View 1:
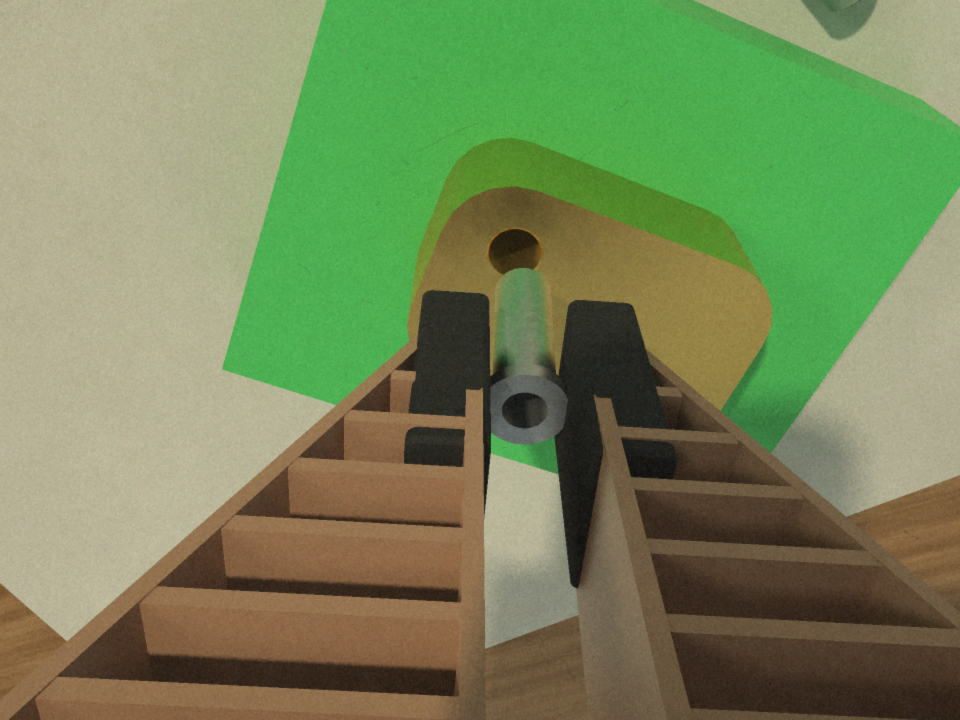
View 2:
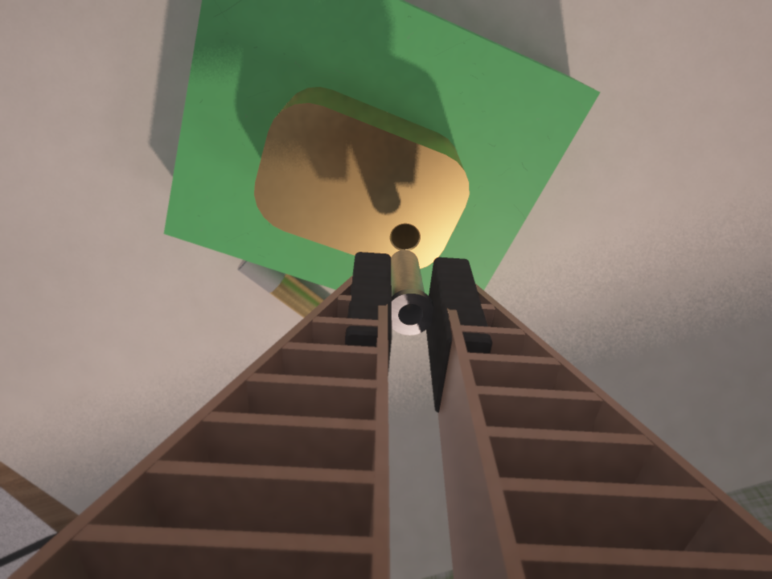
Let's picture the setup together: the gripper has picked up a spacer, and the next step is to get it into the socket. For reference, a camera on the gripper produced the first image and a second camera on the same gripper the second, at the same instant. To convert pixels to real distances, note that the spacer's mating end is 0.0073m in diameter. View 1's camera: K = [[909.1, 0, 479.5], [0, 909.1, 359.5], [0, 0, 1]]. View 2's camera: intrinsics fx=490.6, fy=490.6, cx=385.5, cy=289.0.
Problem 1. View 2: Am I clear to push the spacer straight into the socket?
No. Swing the spacer's back end 4 degrees to the far side, pivoting on its tip. Shift the spacer 0.7 mm right and 0.7 mm to the near side. Then push it straight in.
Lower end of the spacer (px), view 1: (522, 292)
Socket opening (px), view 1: (514, 254)
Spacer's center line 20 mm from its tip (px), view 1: (524, 385)
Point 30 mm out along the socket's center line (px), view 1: (522, 367)
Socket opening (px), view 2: (405, 237)
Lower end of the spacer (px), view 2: (403, 263)
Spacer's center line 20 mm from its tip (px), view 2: (409, 303)
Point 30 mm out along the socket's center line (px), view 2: (409, 299)
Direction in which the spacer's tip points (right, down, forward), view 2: [-0.02, -0.47, 0.88]
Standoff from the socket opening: 12.9 mm
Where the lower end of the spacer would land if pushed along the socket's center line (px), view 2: (402, 239)
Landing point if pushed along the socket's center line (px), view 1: (519, 249)
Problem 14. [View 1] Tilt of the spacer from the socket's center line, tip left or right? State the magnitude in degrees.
Right, 2 degrees
